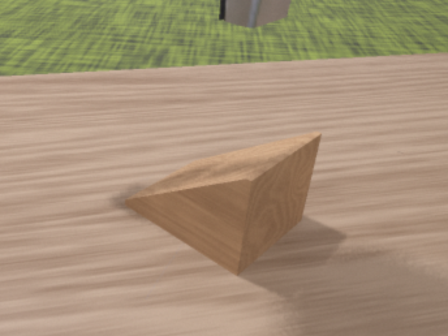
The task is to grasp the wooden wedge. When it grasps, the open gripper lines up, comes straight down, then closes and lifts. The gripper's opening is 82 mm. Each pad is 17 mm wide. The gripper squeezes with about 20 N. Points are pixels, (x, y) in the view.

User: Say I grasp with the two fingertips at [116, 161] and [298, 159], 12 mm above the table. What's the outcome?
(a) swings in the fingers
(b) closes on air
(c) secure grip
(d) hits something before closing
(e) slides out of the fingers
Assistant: e
